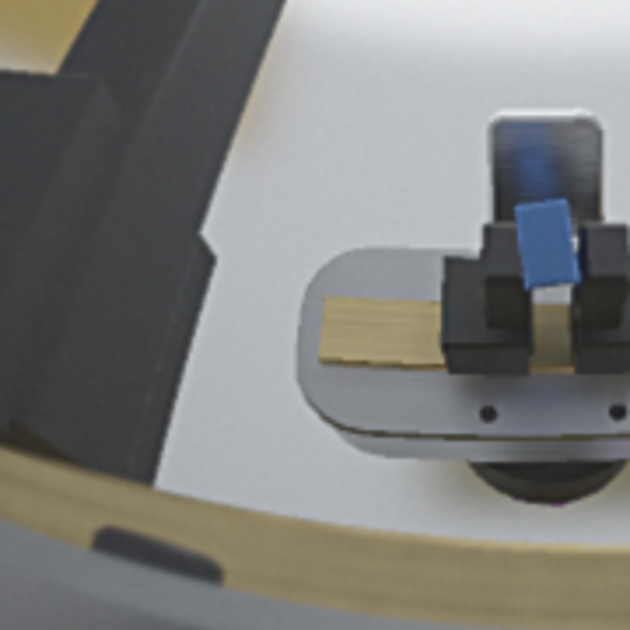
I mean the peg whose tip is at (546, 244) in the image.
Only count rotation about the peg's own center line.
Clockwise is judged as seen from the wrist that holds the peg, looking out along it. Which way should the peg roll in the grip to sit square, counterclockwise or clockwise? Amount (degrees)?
8° counterclockwise

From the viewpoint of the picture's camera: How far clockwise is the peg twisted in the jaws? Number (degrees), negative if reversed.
-8

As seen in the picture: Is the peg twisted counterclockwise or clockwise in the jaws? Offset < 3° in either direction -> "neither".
counterclockwise

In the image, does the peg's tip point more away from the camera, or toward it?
toward
